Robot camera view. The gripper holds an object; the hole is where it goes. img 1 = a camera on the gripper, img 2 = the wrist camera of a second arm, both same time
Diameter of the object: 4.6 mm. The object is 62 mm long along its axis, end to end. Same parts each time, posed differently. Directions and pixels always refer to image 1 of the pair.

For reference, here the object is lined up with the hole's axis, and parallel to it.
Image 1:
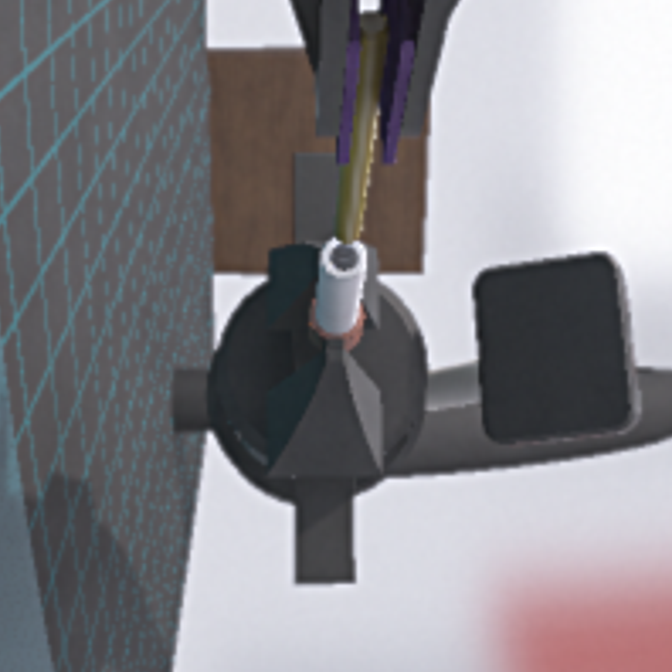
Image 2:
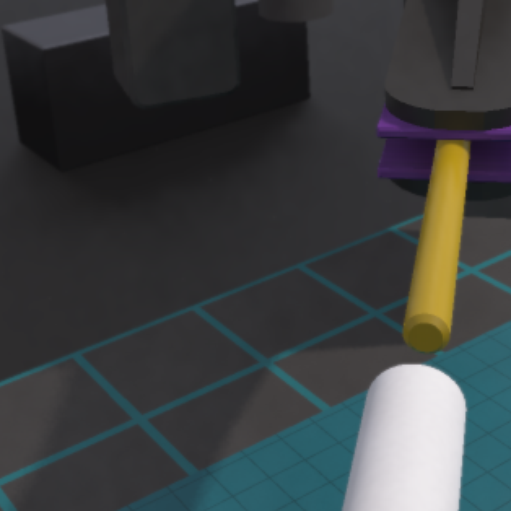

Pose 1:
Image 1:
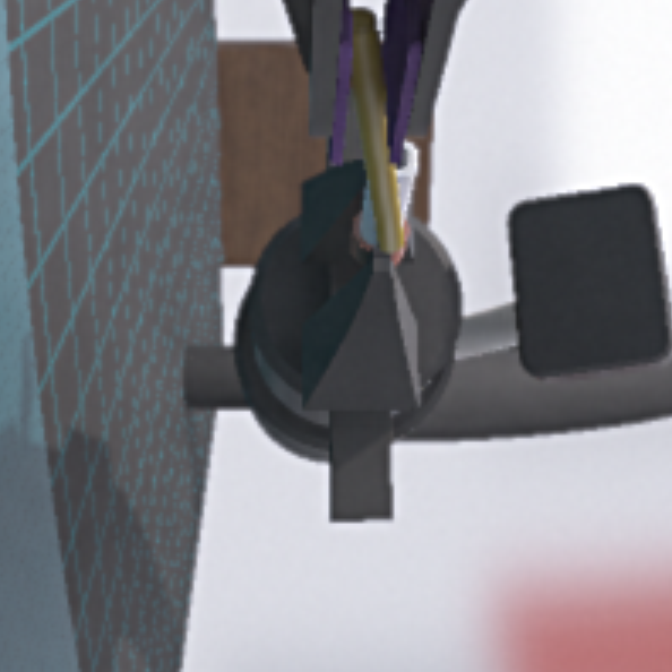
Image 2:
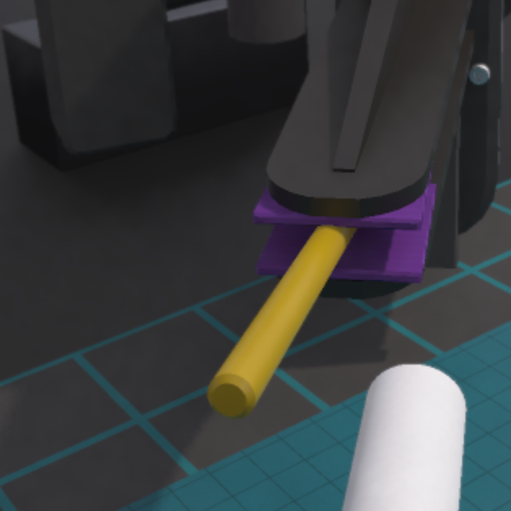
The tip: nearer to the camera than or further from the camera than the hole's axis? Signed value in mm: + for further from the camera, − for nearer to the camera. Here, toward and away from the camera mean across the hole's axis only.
-17
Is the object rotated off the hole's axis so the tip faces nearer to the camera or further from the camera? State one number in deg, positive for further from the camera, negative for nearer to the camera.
-1
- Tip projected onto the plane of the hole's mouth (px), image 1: [391, 243]
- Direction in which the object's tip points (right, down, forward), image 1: [0.15, 0.55, 0.82]
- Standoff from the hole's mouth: 0 mm
